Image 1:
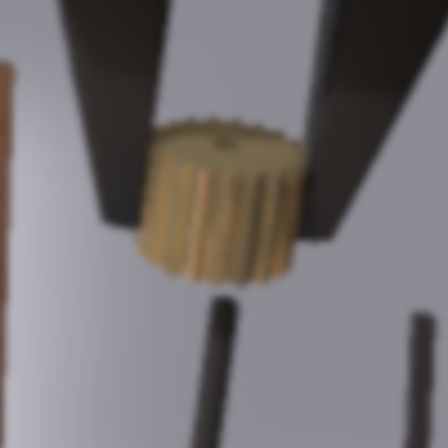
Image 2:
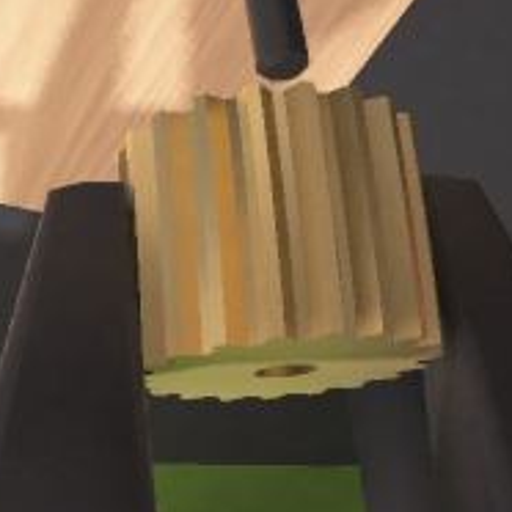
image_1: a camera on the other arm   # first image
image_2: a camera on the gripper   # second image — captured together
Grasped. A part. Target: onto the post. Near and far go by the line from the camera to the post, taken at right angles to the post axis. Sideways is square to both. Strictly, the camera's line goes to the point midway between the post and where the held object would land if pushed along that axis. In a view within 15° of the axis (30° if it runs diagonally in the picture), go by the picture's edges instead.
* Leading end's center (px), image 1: (213, 254)
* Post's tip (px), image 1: (225, 299)
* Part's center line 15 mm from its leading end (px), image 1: (224, 169)
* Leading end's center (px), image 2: (265, 148)
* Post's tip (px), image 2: (283, 71)
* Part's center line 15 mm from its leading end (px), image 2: (282, 319)
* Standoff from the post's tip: 8 mm
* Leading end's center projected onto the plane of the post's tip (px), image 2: (253, 69)
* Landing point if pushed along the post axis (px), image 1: (207, 297)
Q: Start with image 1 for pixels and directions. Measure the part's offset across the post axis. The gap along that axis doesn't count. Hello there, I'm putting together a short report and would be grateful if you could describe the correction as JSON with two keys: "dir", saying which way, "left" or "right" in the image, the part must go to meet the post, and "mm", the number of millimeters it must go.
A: {"dir": "right", "mm": 3}
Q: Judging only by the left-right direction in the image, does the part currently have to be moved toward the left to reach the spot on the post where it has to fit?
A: No
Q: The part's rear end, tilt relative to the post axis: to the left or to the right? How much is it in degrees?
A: 0°
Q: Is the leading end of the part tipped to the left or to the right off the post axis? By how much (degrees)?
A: 0°
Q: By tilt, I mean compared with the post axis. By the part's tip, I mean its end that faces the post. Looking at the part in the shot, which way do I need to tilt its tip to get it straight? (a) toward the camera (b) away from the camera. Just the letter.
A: a
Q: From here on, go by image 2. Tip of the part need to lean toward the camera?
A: No
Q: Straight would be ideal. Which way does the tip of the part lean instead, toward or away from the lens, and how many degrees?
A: Toward the lens, 2°
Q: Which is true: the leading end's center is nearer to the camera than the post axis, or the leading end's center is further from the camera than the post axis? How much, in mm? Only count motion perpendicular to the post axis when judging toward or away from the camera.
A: Nearer, 1 mm
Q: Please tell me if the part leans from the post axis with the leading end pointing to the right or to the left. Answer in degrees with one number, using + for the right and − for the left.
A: 2
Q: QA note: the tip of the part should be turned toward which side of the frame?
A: Left
